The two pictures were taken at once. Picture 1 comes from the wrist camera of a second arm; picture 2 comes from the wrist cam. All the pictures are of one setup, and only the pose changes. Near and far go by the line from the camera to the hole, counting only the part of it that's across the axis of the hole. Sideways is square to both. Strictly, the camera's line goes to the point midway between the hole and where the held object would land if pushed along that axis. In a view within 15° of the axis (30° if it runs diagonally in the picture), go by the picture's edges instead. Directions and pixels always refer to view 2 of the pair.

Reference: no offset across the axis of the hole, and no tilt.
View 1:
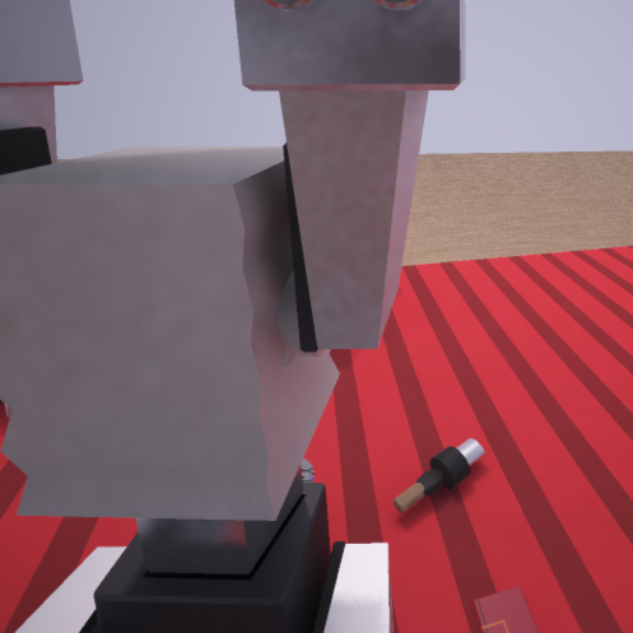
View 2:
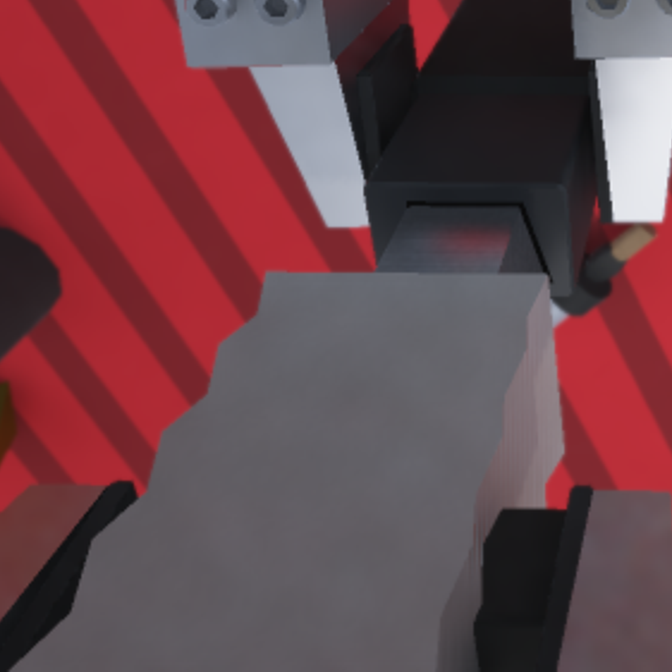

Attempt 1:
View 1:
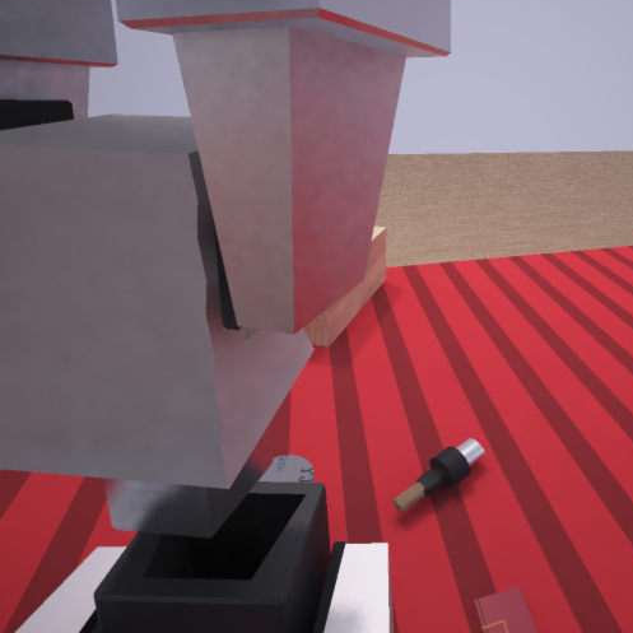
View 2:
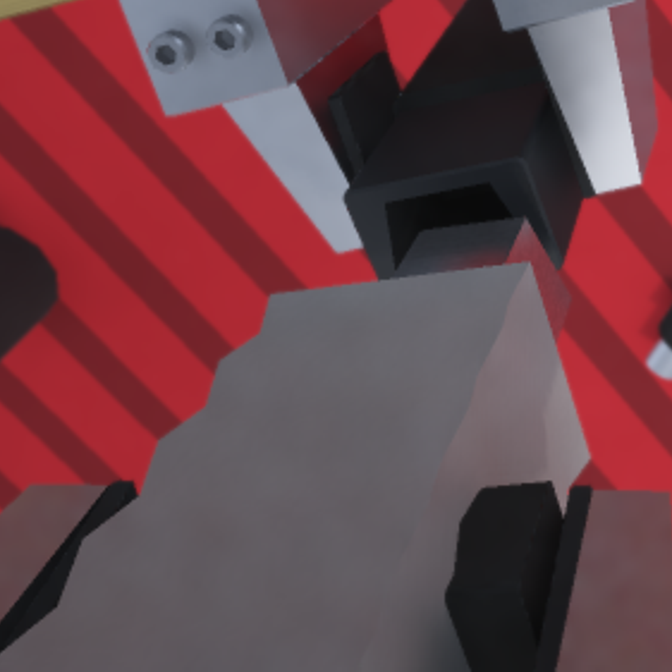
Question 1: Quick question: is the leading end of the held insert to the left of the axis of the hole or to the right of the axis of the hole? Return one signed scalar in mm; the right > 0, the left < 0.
+5.4

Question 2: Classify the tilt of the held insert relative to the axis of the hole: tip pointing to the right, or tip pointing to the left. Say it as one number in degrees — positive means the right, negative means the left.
+3

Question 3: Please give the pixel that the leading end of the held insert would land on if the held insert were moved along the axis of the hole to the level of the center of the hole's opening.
(497,239)

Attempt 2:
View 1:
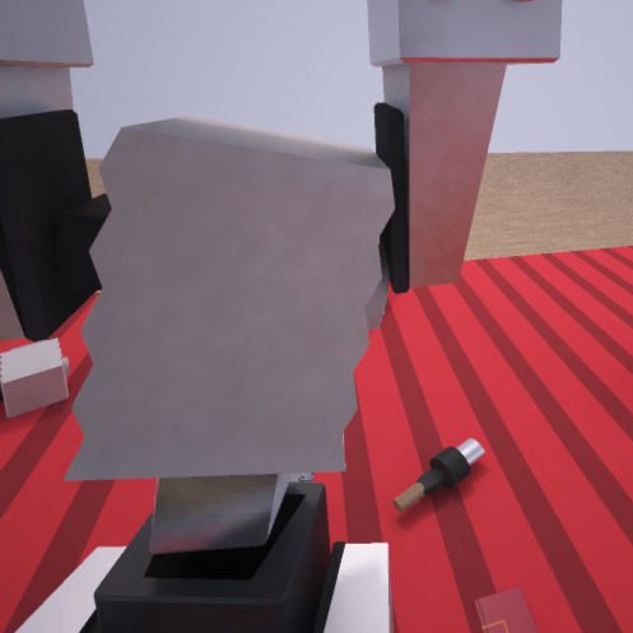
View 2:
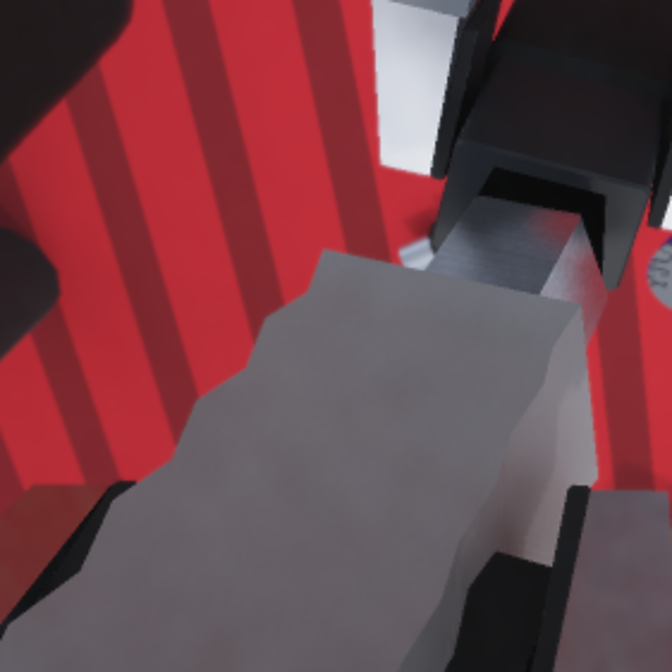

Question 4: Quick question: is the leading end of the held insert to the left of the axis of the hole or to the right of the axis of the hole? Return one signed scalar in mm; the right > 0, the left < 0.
+0.2

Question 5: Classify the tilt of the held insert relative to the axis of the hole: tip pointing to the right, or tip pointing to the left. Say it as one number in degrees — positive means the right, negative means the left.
+11

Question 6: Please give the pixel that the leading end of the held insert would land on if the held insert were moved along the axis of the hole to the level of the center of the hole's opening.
(540,221)

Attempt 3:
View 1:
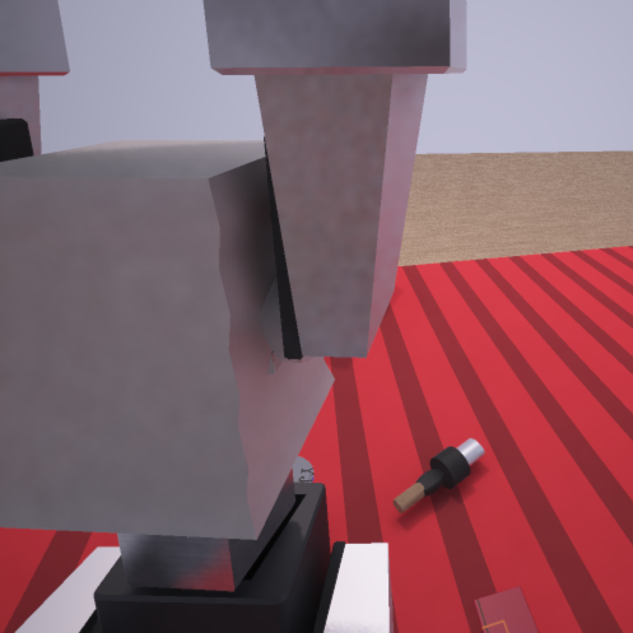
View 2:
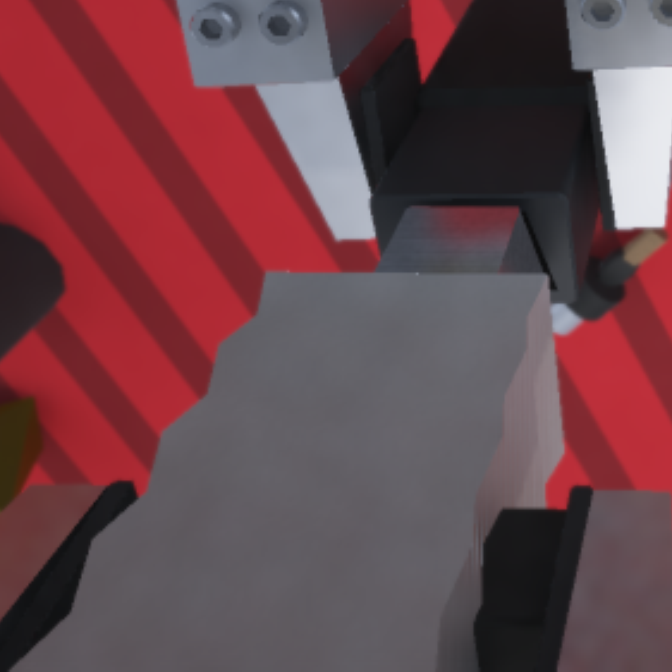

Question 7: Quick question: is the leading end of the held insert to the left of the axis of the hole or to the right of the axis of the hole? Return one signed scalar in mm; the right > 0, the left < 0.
-1.0

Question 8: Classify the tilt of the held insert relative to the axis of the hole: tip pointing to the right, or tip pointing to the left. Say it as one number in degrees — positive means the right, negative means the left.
0

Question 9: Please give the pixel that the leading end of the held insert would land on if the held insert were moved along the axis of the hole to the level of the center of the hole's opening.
(473,235)

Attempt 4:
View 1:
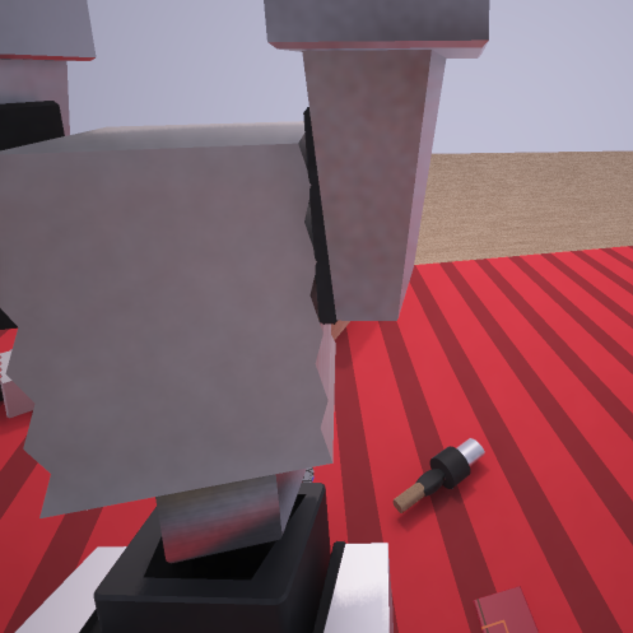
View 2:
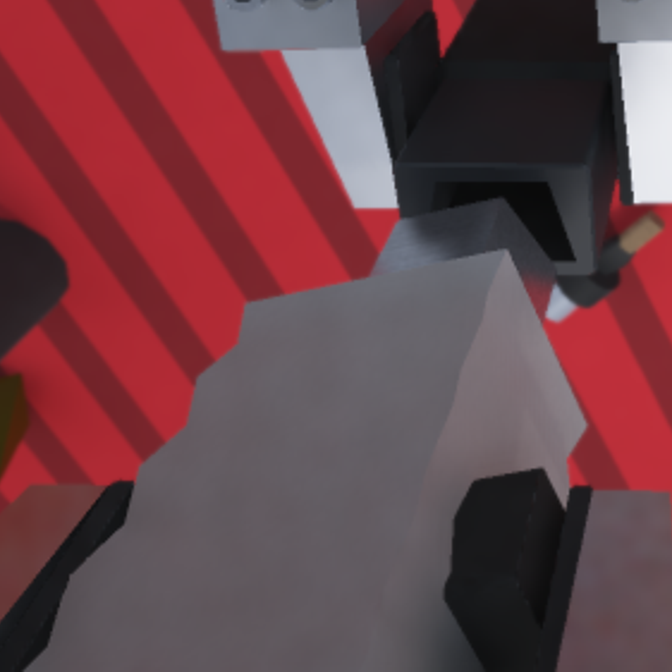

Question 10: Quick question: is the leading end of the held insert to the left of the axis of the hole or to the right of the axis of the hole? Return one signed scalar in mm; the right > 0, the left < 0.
-2.1

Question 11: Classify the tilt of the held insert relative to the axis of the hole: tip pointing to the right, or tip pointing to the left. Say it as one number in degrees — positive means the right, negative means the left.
0

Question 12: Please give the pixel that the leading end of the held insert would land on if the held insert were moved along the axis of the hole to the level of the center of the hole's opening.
(478,223)
